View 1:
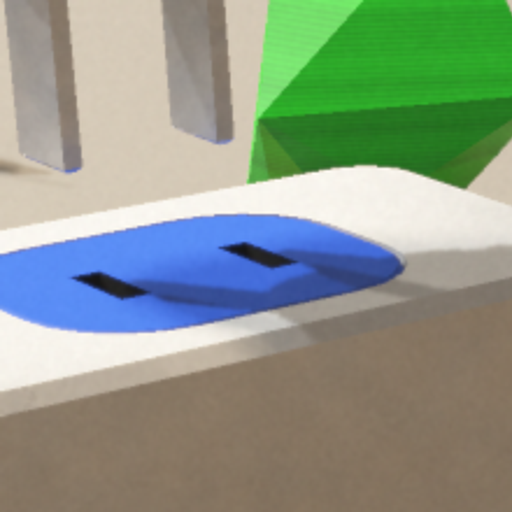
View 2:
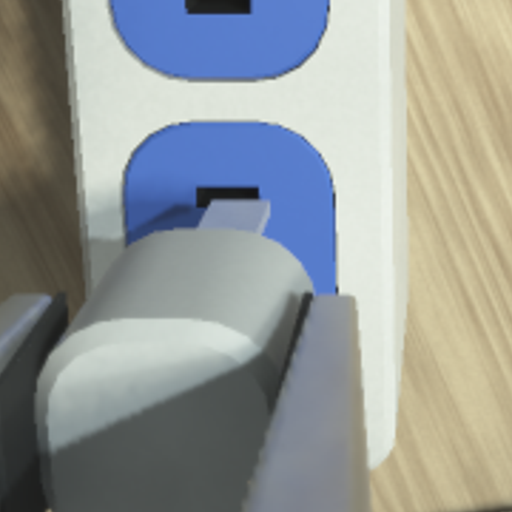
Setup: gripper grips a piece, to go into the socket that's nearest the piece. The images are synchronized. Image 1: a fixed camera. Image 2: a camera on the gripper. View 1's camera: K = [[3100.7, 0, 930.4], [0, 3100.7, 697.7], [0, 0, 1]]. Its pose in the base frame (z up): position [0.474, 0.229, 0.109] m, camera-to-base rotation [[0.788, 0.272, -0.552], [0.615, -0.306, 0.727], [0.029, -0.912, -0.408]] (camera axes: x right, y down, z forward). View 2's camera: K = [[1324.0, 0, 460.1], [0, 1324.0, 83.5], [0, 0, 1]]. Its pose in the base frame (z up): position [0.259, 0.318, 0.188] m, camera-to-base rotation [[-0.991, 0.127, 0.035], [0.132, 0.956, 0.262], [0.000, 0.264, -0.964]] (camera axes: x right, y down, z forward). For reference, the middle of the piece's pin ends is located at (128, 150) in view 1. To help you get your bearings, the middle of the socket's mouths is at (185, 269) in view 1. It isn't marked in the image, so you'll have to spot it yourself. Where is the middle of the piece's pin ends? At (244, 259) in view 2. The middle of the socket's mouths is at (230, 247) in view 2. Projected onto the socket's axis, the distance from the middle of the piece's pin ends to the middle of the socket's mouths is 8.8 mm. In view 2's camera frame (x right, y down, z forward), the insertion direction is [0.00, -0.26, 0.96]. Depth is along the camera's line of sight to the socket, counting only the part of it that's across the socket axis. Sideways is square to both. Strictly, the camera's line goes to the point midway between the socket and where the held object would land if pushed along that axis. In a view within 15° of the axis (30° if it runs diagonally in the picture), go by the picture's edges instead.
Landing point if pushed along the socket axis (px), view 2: (256, 230)
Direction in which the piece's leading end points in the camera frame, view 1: [-0.02, 0.91, 0.42]
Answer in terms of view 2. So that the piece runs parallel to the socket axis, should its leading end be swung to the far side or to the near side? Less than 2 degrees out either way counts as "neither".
neither
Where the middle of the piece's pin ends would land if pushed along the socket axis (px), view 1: (137, 265)
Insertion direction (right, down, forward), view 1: [-0.03, 0.91, 0.41]
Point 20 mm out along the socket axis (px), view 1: (166, 1)
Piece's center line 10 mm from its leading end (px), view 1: (116, 15)
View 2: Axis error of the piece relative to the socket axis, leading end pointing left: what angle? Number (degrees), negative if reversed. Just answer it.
-1
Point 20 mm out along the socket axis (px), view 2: (197, 321)
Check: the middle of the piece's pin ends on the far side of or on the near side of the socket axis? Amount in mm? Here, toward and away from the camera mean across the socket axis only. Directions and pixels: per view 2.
Near side, 3.3 mm
